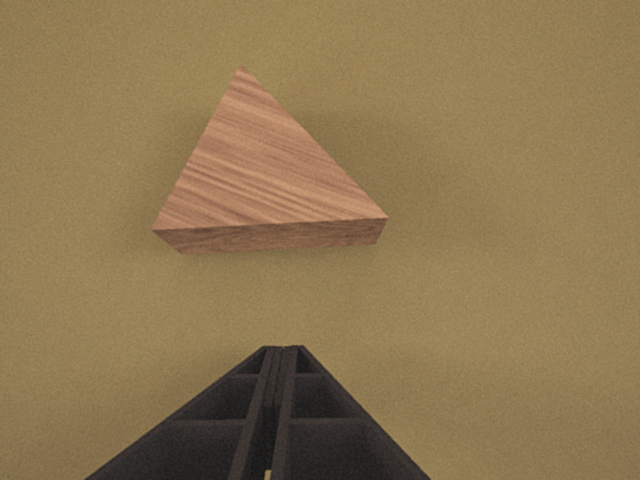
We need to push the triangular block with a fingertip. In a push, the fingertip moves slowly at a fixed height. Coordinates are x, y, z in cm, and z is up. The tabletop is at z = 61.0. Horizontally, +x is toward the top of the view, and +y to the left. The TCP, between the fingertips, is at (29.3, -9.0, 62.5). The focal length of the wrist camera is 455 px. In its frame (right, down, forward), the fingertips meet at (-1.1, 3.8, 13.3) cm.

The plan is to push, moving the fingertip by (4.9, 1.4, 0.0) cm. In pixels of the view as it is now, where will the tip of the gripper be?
(242, 213)

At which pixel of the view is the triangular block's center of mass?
(265, 186)

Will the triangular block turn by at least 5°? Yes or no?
Yes
